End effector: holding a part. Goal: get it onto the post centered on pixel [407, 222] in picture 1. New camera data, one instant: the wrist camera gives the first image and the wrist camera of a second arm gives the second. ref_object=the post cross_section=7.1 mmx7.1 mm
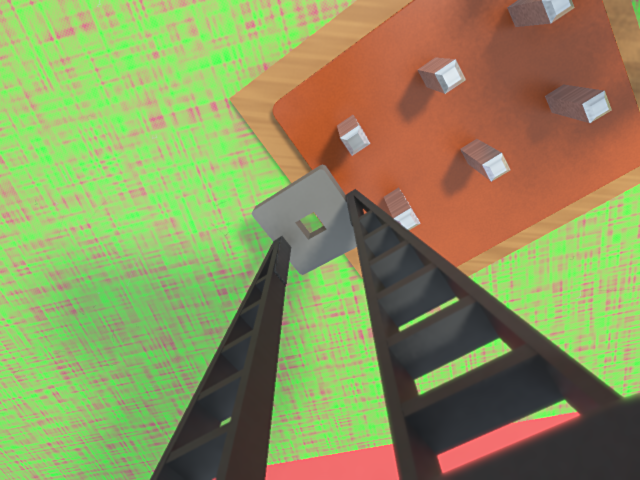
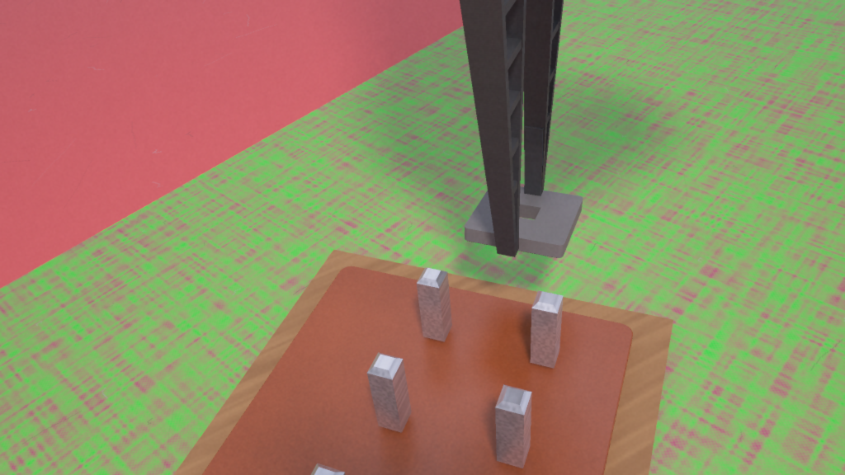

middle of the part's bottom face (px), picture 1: (312, 219)
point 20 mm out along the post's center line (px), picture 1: (420, 247)
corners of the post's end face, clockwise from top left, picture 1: (399, 221), (410, 215), (415, 224), (405, 230)
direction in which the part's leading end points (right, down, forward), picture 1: [0.11, -0.49, 0.86]
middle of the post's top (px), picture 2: (431, 273)
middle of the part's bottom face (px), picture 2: (524, 224)
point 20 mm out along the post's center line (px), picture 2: (426, 220)
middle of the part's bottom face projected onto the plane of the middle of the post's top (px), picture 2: (524, 230)
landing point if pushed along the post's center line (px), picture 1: (312, 217)

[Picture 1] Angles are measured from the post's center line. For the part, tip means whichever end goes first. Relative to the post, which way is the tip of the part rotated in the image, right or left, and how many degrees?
Right, 8 degrees

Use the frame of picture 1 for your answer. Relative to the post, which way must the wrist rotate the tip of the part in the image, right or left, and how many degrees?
Left, 8 degrees

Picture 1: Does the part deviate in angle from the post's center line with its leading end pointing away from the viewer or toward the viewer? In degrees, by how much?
toward, 3°

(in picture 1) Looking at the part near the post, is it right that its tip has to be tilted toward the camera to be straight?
No

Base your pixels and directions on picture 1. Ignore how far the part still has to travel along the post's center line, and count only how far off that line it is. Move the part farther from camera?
Yes

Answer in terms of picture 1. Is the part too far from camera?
No
